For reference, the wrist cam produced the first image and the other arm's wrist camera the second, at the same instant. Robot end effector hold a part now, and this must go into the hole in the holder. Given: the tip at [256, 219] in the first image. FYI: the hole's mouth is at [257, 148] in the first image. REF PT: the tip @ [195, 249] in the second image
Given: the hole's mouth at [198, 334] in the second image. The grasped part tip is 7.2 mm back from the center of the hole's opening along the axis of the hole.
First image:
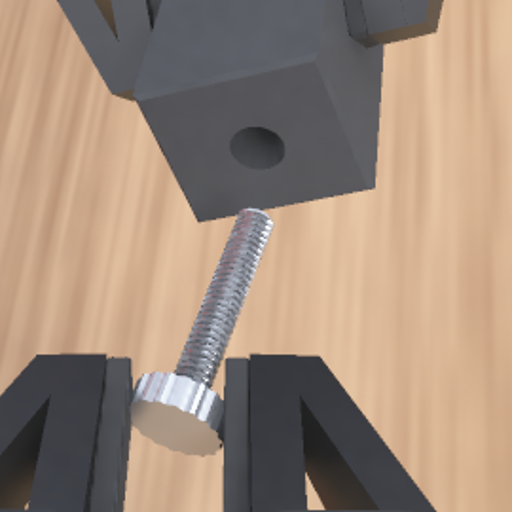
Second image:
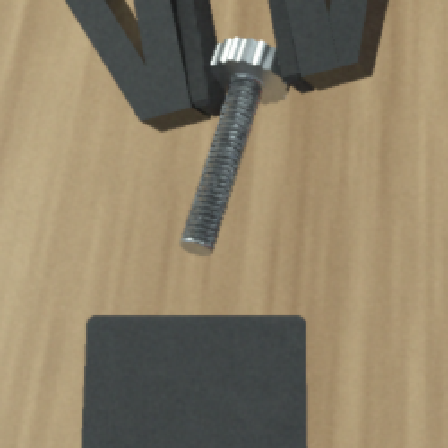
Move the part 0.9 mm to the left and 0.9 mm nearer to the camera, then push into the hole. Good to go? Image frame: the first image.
Not yet. Tilt the part's tail end 10.3 degrees to the right and 13.3 degrees nearer to the camera, pivoting on its tip. Then make that move, and guide it straight in.
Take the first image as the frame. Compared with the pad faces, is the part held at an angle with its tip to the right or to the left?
right
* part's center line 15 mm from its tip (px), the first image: [189, 387]
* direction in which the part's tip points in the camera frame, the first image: [0.33, -0.70, 0.64]
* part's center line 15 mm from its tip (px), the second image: [244, 92]
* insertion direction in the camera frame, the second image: [0.00, 0.95, -0.32]
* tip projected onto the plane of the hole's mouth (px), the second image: [194, 337]
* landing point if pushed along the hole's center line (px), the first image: [266, 158]
